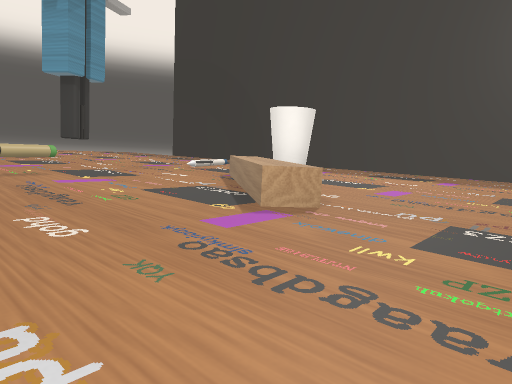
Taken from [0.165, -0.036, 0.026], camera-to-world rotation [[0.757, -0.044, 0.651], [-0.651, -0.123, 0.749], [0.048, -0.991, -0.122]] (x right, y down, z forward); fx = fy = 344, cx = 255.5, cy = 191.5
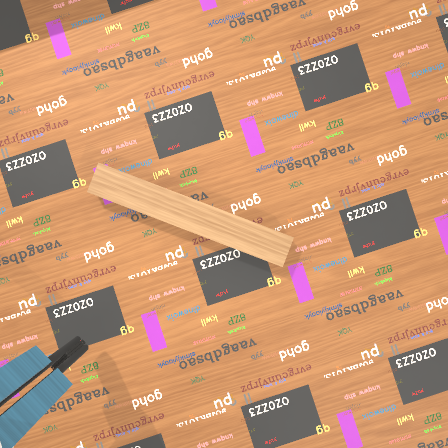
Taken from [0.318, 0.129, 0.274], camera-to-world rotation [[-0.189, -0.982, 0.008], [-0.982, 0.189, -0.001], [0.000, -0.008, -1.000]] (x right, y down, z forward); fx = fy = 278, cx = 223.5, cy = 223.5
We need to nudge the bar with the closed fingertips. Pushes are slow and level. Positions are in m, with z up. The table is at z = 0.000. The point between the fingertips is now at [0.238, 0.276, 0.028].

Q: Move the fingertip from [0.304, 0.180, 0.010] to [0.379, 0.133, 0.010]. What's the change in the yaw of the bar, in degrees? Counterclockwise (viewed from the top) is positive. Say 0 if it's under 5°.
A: -27
